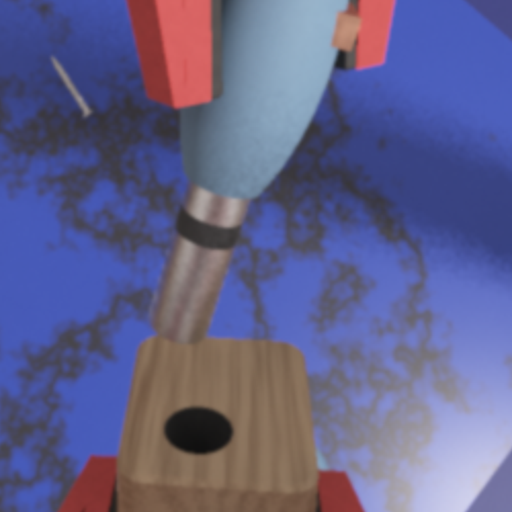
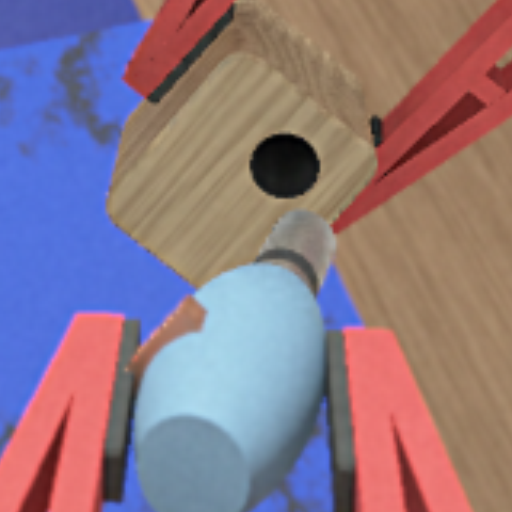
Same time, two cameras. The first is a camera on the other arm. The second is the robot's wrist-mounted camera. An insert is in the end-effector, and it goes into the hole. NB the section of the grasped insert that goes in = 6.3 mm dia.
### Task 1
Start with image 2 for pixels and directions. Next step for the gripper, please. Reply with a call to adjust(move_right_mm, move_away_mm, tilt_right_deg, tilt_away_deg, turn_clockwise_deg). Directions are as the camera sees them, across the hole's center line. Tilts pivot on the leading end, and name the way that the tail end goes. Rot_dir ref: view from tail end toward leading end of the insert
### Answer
adjust(-1.5, -2.0, 11, 9, 0)
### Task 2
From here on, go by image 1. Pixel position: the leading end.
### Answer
[177, 325]
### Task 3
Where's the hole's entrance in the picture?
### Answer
[198, 429]
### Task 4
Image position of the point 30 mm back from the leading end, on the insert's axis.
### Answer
[261, 52]
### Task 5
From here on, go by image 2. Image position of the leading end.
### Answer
[303, 241]
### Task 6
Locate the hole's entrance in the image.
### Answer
[284, 166]
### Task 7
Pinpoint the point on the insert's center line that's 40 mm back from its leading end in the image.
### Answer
[206, 442]
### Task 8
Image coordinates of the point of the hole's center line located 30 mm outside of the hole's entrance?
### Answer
[292, 322]
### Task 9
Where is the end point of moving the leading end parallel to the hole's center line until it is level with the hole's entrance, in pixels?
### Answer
[299, 183]
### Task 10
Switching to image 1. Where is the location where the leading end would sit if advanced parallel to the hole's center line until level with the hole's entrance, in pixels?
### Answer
[176, 425]
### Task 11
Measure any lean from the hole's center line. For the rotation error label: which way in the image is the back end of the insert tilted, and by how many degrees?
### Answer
Right, 14°
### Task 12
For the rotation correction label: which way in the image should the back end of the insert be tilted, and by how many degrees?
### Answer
Left, 14°
